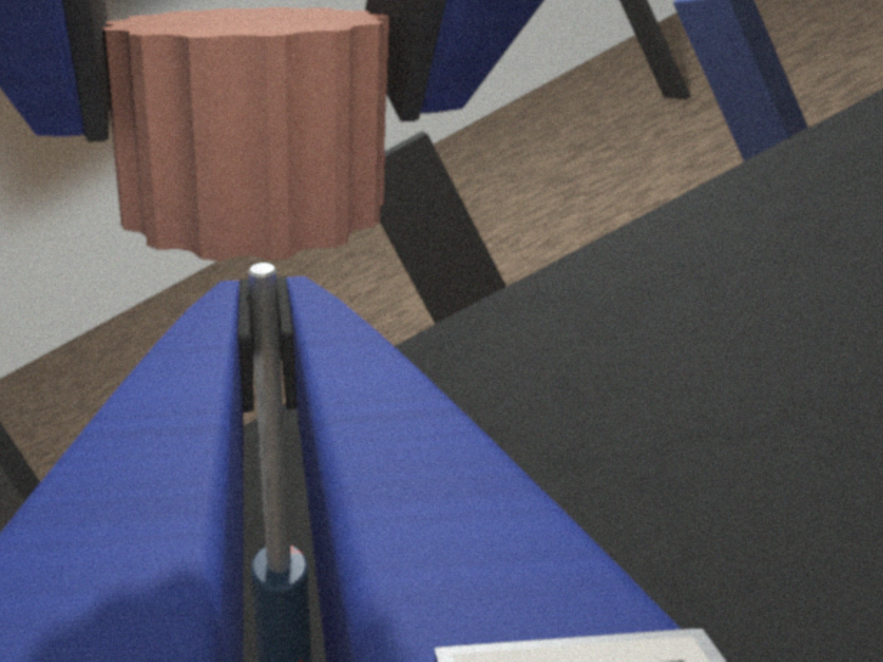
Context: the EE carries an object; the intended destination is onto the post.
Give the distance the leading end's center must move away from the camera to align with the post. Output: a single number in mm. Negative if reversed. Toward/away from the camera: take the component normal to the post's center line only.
52.3
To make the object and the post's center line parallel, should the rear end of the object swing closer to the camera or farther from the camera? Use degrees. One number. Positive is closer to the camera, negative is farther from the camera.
-3
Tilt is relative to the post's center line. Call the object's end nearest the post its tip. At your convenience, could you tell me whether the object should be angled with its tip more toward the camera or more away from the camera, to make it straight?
Toward
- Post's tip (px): [262, 268]
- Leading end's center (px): [251, 203]
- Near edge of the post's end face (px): [262, 272]
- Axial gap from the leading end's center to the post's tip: 30.7 mm
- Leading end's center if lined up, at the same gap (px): [252, 108]
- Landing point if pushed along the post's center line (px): [267, 461]
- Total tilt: 3 deg
